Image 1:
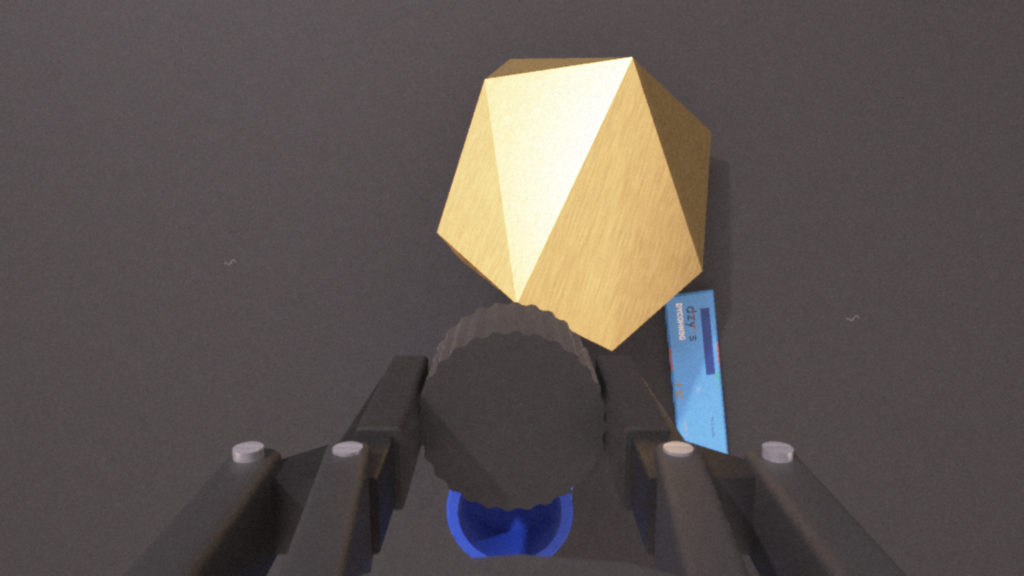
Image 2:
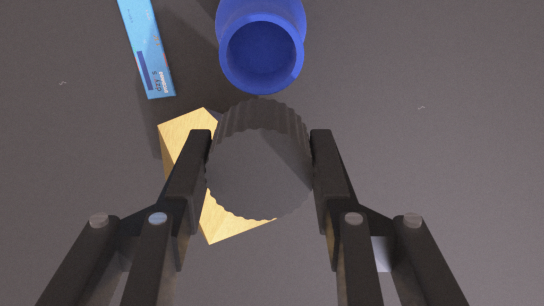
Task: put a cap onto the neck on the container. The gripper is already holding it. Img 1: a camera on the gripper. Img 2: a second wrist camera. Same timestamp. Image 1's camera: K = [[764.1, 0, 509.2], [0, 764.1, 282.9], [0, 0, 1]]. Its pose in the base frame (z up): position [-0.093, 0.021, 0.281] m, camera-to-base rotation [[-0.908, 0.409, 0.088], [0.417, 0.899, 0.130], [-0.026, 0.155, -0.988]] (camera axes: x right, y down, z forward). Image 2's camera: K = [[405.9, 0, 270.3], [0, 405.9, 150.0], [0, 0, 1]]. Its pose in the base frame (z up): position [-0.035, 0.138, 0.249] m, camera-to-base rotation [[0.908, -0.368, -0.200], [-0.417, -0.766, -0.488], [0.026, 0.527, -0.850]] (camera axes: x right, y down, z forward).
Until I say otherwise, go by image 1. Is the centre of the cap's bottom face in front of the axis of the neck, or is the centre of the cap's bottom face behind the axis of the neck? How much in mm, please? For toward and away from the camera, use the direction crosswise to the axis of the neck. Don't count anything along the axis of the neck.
33.4 mm in front
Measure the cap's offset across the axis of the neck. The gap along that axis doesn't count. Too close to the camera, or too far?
Too close.
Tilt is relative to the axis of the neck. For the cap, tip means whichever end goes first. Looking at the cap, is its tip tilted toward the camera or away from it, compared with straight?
toward
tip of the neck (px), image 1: (509, 512)
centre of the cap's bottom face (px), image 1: (511, 381)
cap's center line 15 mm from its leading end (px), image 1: (511, 404)
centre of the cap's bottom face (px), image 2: (261, 142)
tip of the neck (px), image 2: (261, 56)
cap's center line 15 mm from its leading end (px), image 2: (260, 161)
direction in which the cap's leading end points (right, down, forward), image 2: [0.00, -0.49, 0.87]
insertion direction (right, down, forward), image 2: [-0.03, -0.53, 0.85]
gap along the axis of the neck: 3.3 mm
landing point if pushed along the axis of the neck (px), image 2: (261, 137)
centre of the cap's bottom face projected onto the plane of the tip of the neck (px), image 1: (511, 377)
